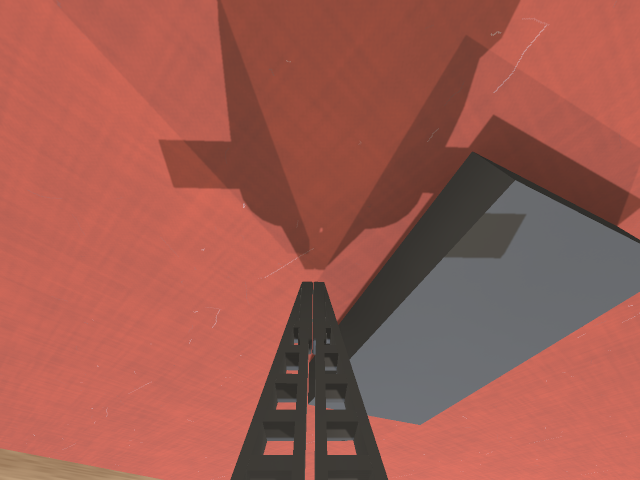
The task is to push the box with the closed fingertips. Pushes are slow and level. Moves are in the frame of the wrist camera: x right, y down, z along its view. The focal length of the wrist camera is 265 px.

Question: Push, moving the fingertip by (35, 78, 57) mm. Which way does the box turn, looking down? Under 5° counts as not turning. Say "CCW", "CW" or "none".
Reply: CCW

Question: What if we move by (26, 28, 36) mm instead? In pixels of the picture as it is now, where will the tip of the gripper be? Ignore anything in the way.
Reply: (356, 323)
